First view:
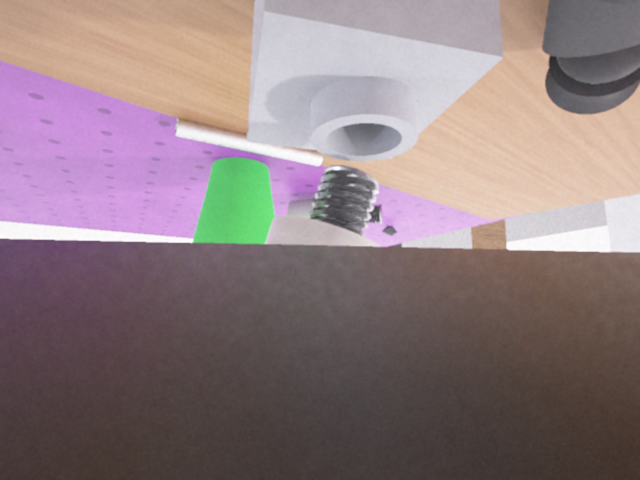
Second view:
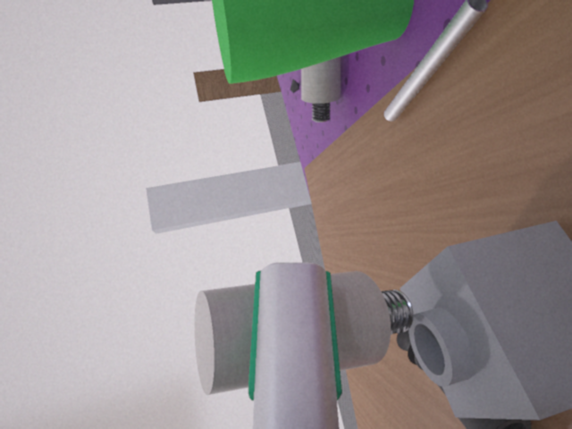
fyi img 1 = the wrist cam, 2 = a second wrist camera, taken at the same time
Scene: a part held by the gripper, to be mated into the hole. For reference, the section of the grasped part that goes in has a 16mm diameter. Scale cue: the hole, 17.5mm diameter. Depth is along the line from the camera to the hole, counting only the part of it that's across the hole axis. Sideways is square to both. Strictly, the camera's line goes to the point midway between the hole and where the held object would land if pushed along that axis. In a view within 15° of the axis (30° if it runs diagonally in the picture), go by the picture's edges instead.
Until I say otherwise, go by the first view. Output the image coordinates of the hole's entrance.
(363, 141)
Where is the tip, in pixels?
(351, 178)
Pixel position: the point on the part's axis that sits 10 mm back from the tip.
(340, 212)
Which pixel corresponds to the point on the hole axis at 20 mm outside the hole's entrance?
(364, 225)
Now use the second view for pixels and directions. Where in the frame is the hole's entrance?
(428, 348)
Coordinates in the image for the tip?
(399, 310)
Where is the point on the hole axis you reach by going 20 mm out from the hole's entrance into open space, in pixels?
(376, 364)
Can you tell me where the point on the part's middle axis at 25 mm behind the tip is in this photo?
(343, 318)
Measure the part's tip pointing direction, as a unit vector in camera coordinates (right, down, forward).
[0.91, 0.00, 0.42]
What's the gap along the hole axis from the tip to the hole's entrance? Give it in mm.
3.6 mm
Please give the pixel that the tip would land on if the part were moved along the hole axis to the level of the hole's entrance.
(407, 308)
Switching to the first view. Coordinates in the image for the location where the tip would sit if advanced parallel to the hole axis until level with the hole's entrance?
(351, 165)
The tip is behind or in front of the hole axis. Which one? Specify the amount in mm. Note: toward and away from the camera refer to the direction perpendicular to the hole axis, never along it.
15.3 mm behind
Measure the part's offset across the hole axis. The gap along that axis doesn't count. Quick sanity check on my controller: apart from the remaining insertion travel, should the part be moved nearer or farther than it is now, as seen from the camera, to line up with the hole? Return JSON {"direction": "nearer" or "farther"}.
{"direction": "nearer"}
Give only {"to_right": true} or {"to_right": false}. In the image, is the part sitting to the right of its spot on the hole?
{"to_right": false}
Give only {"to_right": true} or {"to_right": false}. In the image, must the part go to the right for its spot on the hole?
{"to_right": true}
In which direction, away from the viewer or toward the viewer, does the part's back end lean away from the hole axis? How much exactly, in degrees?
4° toward
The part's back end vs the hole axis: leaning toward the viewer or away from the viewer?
toward
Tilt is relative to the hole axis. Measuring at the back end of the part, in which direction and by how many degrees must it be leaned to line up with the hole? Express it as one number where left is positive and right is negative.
-17°
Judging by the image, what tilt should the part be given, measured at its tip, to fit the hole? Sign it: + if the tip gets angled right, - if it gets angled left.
-17°
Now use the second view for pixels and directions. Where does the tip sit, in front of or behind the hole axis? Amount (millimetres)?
3.6 mm behind
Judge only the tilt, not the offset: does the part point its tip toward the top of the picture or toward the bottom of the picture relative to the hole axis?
down
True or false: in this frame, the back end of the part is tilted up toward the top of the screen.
True
